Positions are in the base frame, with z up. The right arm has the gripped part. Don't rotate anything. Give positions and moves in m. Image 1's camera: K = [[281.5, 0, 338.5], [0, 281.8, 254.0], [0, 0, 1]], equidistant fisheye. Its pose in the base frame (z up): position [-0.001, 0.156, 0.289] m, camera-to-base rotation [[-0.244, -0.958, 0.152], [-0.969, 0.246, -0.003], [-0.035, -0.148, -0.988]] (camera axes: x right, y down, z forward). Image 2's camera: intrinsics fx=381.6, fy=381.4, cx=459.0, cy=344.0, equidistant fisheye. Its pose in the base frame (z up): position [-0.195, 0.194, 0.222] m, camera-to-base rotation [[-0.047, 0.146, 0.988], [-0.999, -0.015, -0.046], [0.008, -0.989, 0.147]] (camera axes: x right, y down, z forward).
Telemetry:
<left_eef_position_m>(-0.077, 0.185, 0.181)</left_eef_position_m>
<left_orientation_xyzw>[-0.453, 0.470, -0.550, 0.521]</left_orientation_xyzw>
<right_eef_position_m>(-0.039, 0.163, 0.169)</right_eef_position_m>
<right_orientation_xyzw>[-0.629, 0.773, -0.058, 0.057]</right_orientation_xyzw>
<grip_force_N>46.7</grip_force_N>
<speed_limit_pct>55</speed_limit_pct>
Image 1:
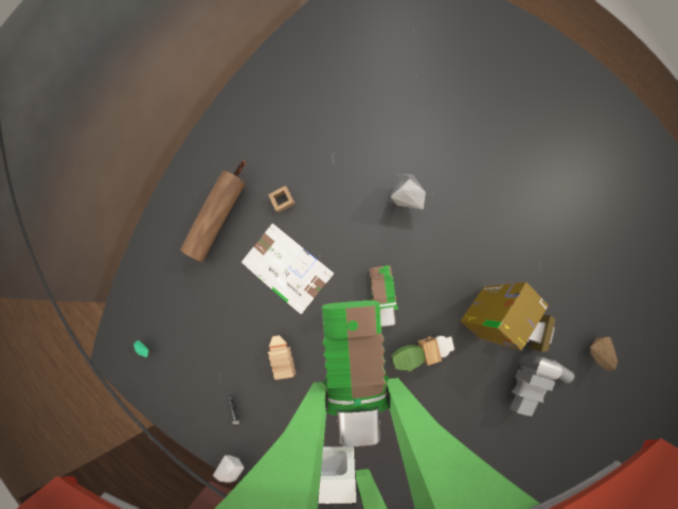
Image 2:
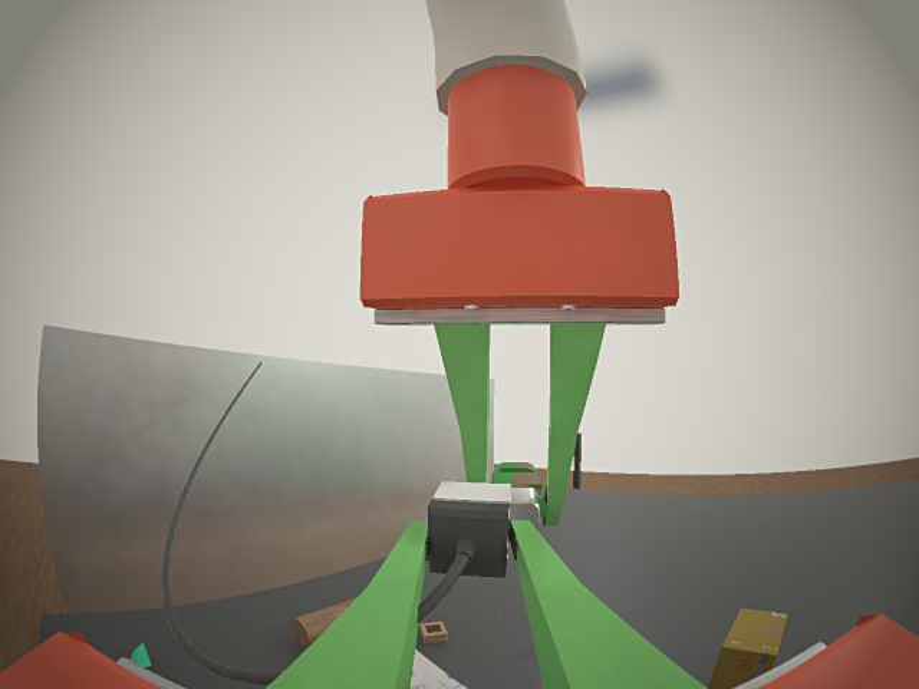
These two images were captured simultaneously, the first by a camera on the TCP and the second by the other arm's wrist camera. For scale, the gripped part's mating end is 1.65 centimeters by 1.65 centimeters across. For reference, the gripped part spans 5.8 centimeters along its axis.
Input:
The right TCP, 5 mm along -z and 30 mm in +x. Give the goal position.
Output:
(-0.009, 0.163, 0.164)

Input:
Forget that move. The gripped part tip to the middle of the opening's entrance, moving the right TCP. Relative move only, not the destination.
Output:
(-0.007, 0.016, 0.007)
